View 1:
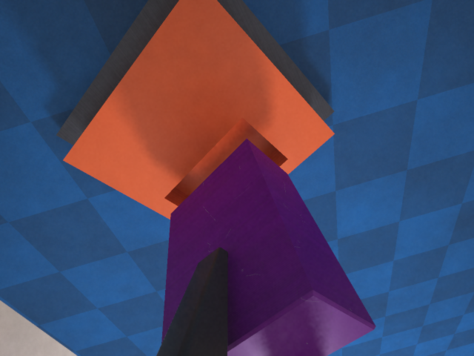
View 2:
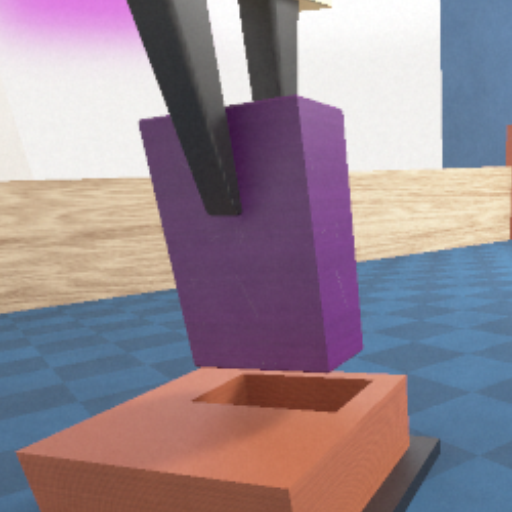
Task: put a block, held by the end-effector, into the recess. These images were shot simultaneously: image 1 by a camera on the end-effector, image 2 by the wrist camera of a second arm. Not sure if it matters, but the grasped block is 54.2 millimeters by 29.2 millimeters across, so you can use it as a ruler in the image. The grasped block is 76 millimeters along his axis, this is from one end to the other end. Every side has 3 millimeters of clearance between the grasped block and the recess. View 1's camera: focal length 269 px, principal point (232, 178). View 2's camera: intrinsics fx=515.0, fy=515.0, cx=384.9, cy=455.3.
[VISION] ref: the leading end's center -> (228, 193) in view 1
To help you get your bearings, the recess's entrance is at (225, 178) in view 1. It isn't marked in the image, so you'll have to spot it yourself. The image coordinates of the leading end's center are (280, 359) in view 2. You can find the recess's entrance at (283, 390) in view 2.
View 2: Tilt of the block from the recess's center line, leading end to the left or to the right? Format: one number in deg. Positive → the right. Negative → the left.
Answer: 0.0
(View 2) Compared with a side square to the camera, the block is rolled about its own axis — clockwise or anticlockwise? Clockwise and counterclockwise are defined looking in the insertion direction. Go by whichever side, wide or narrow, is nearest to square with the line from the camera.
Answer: clockwise
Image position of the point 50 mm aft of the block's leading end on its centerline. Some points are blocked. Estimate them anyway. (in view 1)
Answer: (246, 279)
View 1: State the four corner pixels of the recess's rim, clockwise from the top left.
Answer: (242, 117), (288, 159), (212, 226), (164, 198)
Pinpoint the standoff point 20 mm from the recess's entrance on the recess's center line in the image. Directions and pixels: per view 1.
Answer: (230, 202)
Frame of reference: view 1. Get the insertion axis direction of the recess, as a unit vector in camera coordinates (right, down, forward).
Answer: [-0.14, -0.55, 0.82]
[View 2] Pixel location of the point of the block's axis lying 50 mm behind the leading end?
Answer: (257, 208)
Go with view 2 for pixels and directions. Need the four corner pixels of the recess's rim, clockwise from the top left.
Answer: (188, 401), (243, 373), (374, 379), (335, 412)
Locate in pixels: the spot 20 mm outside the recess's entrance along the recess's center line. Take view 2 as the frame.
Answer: (275, 337)
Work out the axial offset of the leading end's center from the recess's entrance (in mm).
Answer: 12 mm
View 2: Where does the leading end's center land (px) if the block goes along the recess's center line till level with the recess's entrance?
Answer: (285, 390)
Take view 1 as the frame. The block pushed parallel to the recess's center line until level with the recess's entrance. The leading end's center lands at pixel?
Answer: (225, 179)
